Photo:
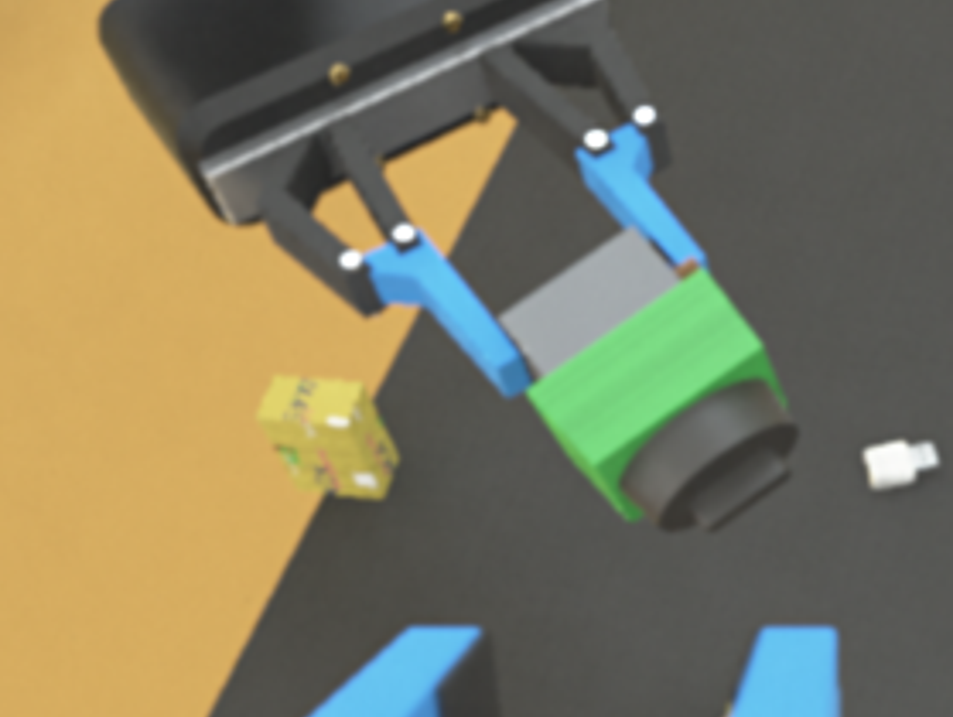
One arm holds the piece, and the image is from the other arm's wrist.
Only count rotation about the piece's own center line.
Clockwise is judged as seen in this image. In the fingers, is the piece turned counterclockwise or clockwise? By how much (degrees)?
counterclockwise, 9.5 degrees
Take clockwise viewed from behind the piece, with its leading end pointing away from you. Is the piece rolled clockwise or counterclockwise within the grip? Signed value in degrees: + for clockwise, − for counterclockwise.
9.5
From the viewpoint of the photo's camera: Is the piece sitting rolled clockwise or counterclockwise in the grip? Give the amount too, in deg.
counterclockwise, 9.5 degrees
